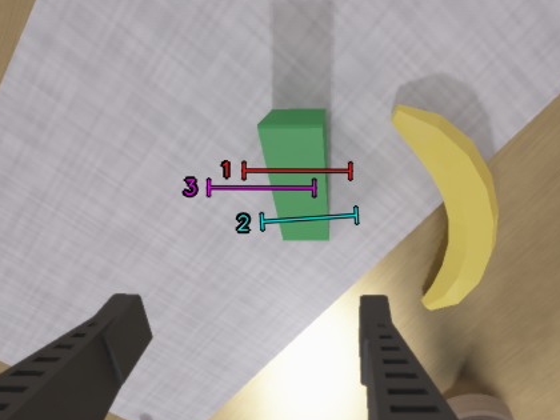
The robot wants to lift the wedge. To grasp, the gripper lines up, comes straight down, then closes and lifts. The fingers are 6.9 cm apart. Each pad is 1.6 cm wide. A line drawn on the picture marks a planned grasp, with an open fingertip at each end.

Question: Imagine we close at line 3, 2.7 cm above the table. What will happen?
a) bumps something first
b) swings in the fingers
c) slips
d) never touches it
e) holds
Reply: a
